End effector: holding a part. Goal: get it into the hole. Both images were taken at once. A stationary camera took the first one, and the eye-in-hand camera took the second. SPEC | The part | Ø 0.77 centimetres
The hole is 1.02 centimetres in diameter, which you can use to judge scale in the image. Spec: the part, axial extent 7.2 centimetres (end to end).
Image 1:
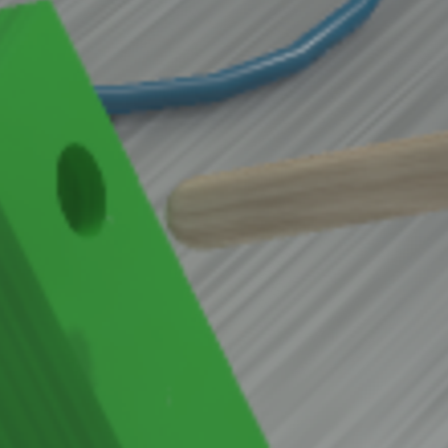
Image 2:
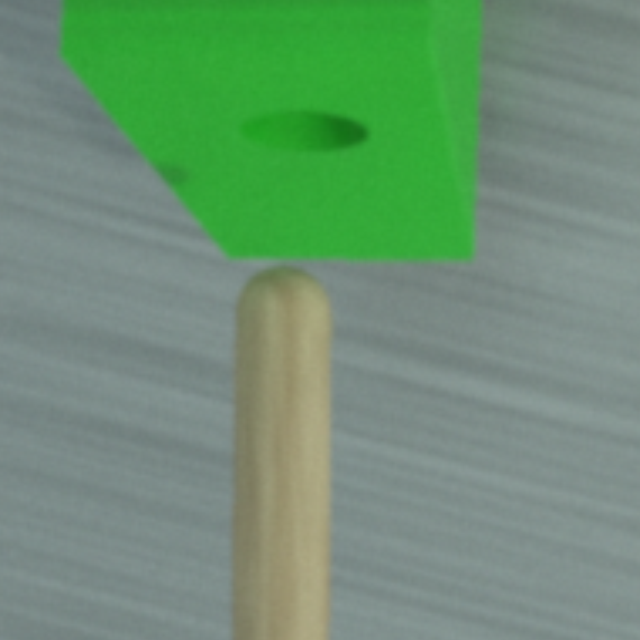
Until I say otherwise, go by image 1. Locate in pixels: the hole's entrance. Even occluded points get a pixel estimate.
(81, 190)
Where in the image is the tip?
(170, 219)
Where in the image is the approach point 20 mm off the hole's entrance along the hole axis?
(245, 161)
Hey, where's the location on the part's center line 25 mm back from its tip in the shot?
(384, 181)
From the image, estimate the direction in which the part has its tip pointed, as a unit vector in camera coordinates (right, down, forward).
[-0.84, 0.25, 0.48]
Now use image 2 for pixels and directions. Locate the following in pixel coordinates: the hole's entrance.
(304, 132)
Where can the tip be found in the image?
(283, 267)
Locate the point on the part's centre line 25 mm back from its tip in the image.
(281, 579)
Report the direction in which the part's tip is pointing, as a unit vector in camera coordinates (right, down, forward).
[0.01, -1.00, 0.07]
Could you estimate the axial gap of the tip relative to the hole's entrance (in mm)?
9.8 mm
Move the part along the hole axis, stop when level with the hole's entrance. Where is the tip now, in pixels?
(288, 147)
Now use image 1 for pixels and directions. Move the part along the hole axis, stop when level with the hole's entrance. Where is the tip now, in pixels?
(91, 232)
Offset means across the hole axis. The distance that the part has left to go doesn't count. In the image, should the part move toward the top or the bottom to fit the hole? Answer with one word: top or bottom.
top
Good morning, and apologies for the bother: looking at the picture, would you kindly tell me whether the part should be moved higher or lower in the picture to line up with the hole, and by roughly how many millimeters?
Higher, by 4.5 mm
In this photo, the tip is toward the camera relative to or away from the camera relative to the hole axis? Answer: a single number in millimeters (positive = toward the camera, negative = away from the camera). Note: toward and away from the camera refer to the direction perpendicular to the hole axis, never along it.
-0.4
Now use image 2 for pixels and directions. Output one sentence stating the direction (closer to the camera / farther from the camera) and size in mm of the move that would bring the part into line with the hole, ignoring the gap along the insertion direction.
Move it 4.3 mm closer to the camera.
